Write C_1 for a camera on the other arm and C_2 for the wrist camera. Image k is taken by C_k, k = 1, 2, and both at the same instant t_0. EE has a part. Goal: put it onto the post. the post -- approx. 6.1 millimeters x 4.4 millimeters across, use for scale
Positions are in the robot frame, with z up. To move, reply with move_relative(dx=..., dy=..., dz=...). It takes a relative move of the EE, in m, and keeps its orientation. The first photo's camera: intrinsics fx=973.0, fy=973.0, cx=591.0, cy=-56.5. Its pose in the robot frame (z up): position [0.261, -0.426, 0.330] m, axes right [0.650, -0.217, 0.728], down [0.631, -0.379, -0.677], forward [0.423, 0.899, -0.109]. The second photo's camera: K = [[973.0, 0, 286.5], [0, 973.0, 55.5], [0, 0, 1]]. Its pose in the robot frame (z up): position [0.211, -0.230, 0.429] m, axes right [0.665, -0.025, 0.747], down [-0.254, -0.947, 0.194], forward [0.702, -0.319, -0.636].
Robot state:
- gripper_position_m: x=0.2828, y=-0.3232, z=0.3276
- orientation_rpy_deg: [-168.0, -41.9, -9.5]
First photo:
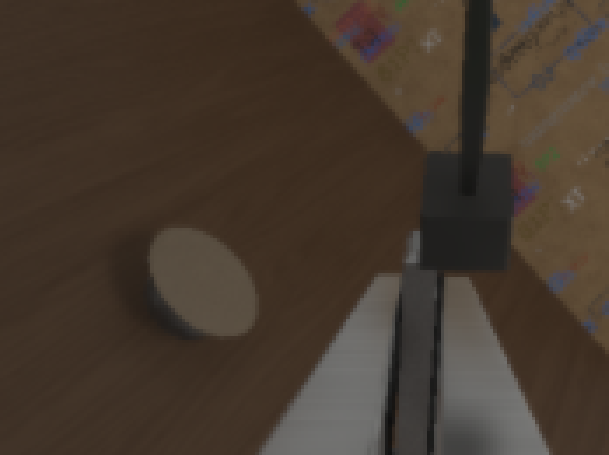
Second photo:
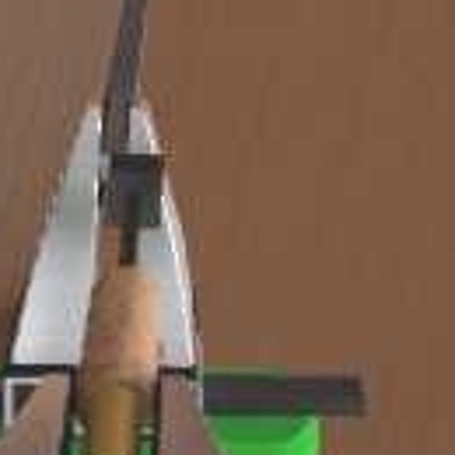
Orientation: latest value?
[-168.0, -41.9, -9.5]
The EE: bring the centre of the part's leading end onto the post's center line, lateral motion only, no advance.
move_relative(dx=-0.0040, dy=0.0018, dz=-0.0036)
